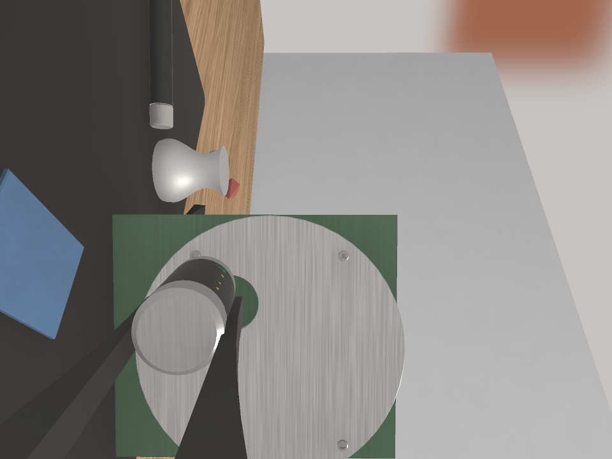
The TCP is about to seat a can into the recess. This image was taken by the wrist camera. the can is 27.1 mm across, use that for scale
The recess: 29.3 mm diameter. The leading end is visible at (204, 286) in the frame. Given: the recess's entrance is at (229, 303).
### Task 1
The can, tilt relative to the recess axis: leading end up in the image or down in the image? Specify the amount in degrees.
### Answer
up, 5°
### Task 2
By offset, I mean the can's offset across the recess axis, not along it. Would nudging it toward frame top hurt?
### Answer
Yes
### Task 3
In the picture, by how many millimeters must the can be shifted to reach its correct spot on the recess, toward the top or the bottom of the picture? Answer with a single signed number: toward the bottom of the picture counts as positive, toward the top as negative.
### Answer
+15 mm
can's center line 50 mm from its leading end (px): (181, 325)
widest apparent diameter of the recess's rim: 57 px
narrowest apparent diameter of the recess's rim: 56 px
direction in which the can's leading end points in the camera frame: [-0.10, -0.12, 0.99]
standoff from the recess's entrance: 34 mm
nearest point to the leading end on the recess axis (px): (215, 319)
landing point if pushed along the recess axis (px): (220, 275)
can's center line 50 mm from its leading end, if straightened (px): (163, 313)
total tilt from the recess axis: 8°
